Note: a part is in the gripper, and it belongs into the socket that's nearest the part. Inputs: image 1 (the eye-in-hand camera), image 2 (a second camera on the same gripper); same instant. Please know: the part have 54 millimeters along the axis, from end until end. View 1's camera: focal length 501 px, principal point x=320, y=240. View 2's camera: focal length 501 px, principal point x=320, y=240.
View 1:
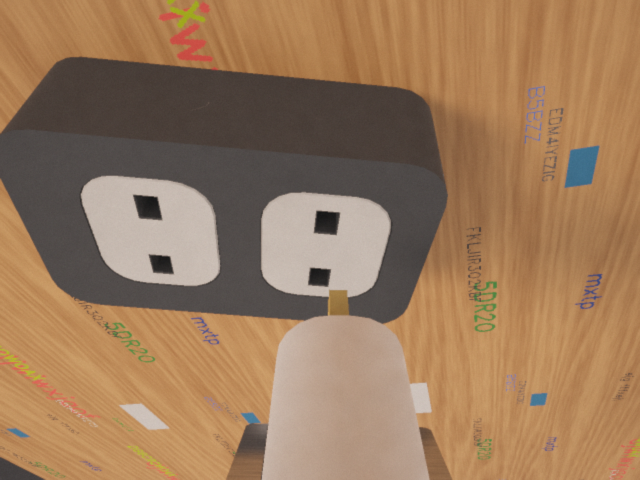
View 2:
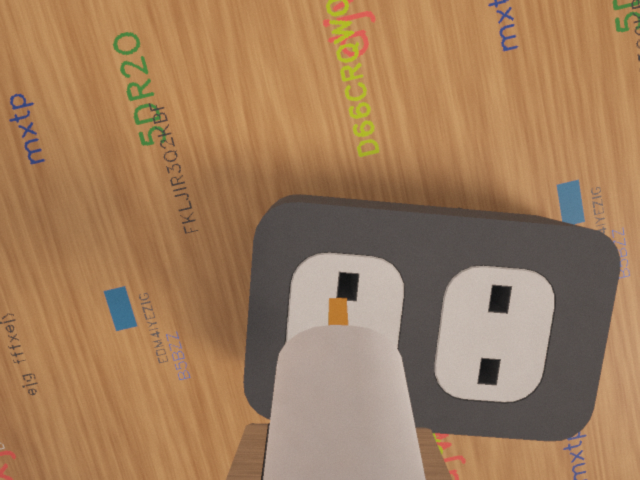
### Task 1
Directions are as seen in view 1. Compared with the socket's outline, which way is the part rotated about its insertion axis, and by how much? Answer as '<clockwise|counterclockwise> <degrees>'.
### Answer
counterclockwise 4
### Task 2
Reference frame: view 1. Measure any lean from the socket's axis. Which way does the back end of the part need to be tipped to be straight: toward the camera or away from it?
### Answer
The back end needs to be tipped away from the camera.
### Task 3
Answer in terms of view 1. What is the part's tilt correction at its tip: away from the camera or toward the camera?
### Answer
The tip needs 19° toward the camera.
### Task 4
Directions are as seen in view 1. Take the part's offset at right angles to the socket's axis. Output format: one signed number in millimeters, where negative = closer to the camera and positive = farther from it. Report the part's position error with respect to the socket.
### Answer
3
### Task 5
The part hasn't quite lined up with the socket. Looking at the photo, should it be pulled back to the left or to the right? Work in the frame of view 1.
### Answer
It should be pulled back to the left.
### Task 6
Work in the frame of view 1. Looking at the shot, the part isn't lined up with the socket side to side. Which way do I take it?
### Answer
Left
